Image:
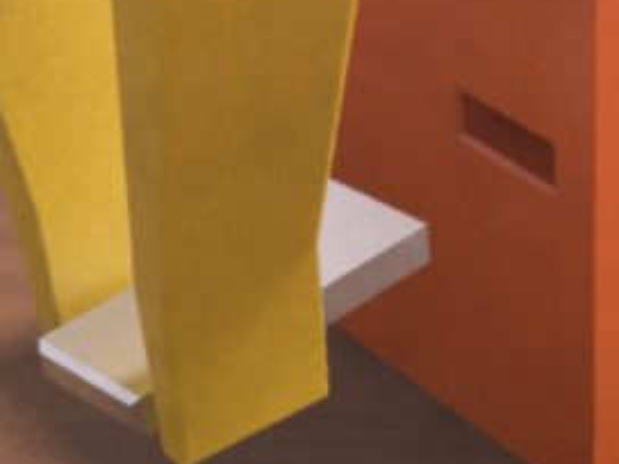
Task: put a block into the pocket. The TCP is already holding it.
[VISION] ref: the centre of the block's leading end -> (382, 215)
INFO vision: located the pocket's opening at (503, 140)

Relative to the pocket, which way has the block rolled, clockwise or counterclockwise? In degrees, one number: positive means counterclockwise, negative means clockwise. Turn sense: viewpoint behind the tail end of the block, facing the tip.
1

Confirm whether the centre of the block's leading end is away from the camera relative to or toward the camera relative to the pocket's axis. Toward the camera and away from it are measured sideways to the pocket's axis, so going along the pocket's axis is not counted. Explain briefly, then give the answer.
Tip at (382, 215), pocket at (503, 140)
Gap along the axis ≈ 22.1 mm
Pushed straight in, it lands at (518, 152)
Its miss has a component of 8.7 px toward the camera
Scale that way ≈ 4.21 px/mm
Offset = 8.7 / 4.21 = 2.1 mm
Answer: toward

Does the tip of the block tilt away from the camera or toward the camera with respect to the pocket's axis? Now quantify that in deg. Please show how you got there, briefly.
If it were straight, the block would be seen about 61° from end-on
It's seen about 55° from end-on
Its tail end leans 61 - 55 = 6° toward the camera, so its tip points away from the camera
Answer: 6 degrees away
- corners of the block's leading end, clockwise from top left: (336, 182), (426, 225), (428, 248), (339, 206)
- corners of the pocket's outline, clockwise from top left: (456, 91), (550, 147), (551, 190), (458, 134)
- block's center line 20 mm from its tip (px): (263, 286)
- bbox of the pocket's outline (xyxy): [456, 91, 551, 190]
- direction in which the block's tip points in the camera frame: [0.65, -0.50, 0.57]
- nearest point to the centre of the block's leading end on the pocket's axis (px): (367, 203)
